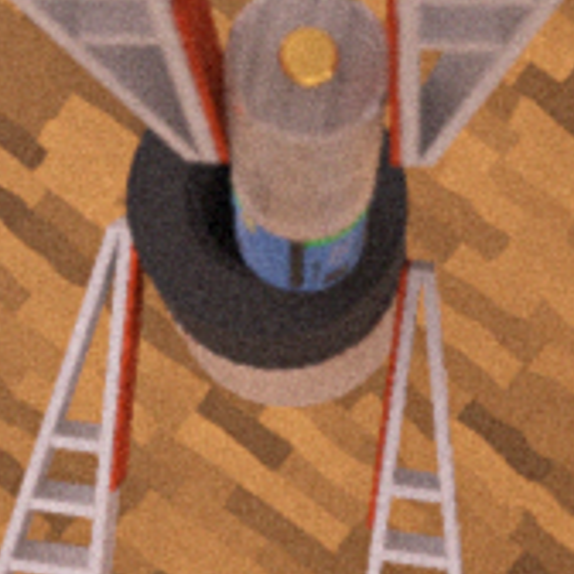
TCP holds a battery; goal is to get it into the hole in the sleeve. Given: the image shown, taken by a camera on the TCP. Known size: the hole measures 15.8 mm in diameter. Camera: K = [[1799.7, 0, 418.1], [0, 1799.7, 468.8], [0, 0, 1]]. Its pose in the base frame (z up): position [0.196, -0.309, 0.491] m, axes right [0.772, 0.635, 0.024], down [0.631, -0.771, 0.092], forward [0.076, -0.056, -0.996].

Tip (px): (301, 229)
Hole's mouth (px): (266, 198)
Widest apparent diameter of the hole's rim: 136 px
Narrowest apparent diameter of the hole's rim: 131 px
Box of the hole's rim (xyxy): [199, 132, 334, 264]
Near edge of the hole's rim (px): (281, 263)
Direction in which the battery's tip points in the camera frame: [-0.08, 0.16, 0.98]
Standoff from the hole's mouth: 7.3 mm
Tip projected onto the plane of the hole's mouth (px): (304, 246)
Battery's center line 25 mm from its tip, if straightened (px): (288, 162)
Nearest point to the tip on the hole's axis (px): (262, 180)

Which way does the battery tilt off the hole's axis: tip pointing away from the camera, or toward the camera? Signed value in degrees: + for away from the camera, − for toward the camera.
-1

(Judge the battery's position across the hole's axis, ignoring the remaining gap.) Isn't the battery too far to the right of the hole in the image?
Yes

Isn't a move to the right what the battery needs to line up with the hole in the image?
No

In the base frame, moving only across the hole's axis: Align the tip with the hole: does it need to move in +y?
Yes

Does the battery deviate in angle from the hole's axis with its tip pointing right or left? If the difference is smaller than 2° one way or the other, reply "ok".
Left

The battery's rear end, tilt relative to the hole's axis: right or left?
Right

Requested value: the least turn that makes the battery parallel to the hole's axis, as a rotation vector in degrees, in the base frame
[3, -2, 1]

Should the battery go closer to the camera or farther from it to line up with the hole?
Farther

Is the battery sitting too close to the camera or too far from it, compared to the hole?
Too close

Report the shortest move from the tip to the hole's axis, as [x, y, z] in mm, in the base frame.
[-6.9, 1.5, -1.3]

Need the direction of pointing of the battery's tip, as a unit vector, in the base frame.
[0.11, -0.22, -0.97]
